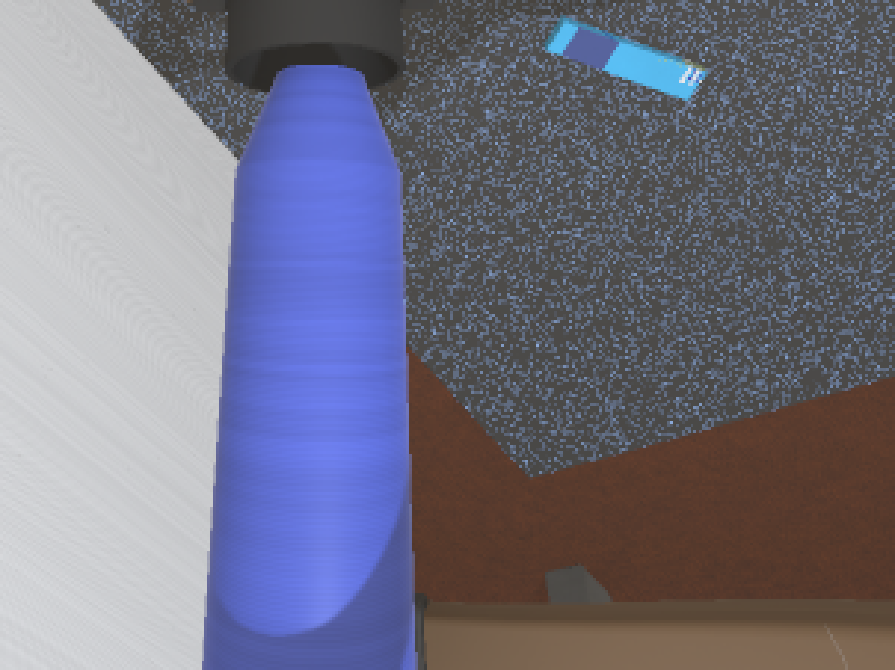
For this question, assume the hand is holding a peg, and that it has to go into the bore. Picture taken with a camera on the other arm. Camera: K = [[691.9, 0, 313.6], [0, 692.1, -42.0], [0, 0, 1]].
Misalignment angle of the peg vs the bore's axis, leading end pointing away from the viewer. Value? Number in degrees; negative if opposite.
-2
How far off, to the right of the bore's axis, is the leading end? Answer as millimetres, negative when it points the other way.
0.8
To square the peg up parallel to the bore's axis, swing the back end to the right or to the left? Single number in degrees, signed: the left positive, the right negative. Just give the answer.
-2
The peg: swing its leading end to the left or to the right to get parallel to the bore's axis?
Left
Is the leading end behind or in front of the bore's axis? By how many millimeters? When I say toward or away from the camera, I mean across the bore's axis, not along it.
1.5 mm behind
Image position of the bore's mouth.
(315, 72)
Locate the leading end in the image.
(319, 76)
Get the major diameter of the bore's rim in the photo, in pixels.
166
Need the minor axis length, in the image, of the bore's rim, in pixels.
49
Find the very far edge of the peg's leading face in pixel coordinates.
(320, 87)
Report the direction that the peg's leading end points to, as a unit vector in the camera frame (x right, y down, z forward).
[0.02, -0.91, 0.42]
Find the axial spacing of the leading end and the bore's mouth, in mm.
0.5
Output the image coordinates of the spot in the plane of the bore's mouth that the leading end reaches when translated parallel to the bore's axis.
(319, 74)
